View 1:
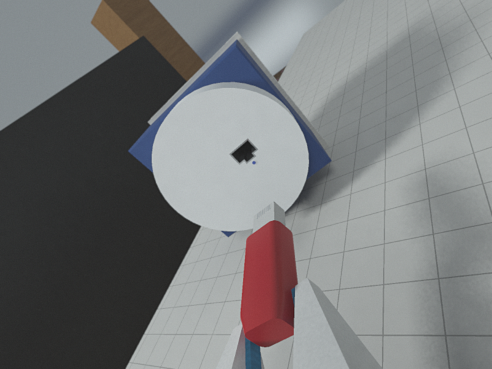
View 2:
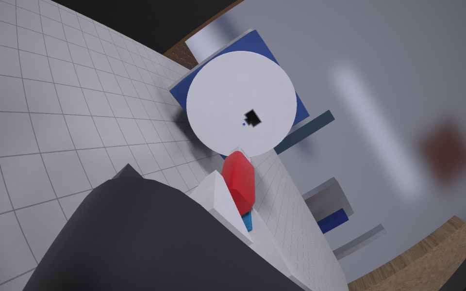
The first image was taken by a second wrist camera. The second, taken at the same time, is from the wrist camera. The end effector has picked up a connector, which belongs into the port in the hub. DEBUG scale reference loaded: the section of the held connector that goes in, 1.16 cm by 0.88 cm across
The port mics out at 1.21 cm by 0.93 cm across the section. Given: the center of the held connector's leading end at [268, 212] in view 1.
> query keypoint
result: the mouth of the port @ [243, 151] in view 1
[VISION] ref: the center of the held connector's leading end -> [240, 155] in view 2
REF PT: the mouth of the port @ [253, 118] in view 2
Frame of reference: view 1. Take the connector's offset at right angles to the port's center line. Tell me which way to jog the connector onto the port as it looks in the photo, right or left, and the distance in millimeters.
Left, 9.1 millimeters

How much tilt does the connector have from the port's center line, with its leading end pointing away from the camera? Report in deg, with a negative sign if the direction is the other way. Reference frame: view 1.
-4

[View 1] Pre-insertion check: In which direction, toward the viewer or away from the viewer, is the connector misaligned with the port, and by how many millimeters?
Away from the viewer, 10.7 mm

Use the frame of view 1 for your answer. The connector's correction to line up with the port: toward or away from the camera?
Toward
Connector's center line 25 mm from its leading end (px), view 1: [269, 256]
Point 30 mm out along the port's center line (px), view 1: [244, 176]
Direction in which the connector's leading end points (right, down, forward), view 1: [0.06, -0.54, 0.84]
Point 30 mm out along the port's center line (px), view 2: [256, 132]
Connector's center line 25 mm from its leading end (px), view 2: [238, 173]
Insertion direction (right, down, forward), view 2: [0.00, -0.42, 0.91]
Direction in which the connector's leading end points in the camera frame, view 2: [0.07, -0.35, 0.94]
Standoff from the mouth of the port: 45.1 mm
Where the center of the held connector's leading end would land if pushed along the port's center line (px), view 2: [239, 128]
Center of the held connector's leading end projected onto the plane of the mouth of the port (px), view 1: [261, 168]
